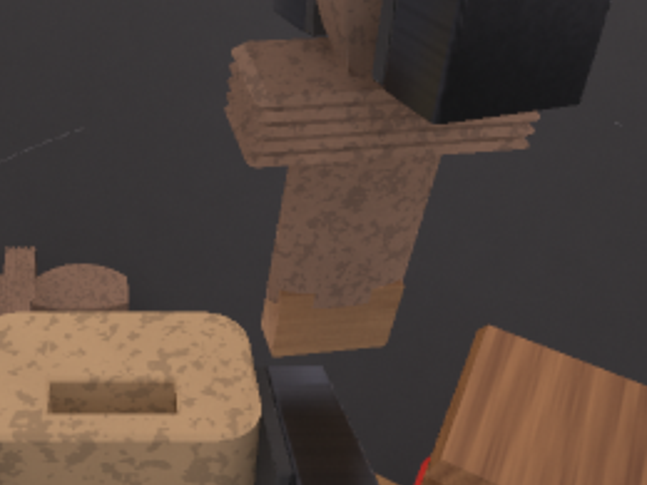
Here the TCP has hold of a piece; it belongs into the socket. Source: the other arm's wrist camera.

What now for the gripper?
Swing the piece's tail end 3° to the left and 9° away from the viewer, pivoting on its tip. Twist it 8° clockwise, as seen from its tail end. Move the piece 32 mm to the left and 14 mm toward the viewer. Then slide it straight in.

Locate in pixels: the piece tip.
[322, 337]

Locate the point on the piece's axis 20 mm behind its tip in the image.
[344, 245]

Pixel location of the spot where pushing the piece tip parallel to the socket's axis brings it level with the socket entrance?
[320, 354]

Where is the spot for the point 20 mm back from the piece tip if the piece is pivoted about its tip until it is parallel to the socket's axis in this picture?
[336, 231]
